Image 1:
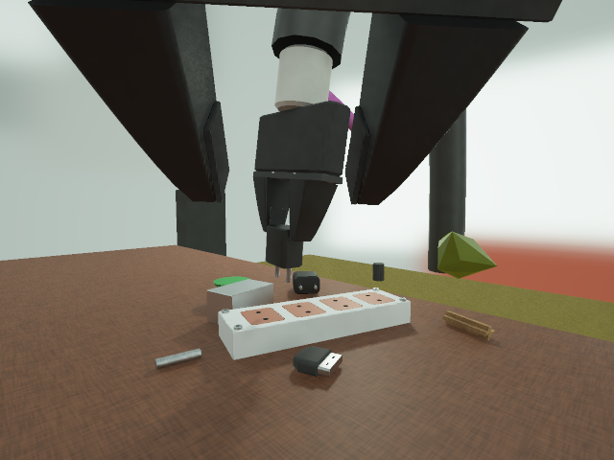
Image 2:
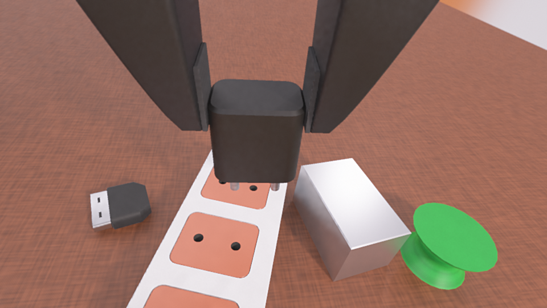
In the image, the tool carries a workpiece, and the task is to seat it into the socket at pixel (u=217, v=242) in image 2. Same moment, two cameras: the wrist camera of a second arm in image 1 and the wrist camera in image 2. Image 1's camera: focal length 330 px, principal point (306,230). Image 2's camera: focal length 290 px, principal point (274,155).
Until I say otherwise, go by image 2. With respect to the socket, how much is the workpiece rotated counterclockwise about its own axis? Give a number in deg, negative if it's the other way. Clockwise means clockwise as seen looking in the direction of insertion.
12

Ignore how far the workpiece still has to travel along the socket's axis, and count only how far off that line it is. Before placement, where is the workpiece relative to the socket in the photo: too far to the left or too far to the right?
It's too far to the right.

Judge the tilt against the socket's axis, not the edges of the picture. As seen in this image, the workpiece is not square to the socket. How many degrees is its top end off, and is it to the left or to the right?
4 degrees, to the left

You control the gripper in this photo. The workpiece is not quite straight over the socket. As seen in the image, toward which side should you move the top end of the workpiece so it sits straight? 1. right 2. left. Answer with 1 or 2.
1

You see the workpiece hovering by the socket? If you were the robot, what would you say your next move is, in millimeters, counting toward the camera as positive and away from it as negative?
+12.7 mm
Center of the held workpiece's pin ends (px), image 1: (282,279)
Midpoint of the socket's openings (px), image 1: (303,309)
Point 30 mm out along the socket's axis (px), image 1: (303,277)
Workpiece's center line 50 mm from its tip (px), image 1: (285,227)
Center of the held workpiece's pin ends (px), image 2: (254,188)
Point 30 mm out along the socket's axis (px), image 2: (217,202)
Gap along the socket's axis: 26.8 mm
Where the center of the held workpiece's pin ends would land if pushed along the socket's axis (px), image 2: (250,222)
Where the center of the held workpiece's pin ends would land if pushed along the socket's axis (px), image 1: (282,307)

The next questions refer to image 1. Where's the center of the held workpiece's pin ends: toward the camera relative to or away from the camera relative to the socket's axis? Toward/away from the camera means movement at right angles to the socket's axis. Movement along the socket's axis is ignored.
Away

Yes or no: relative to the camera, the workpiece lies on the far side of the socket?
Yes
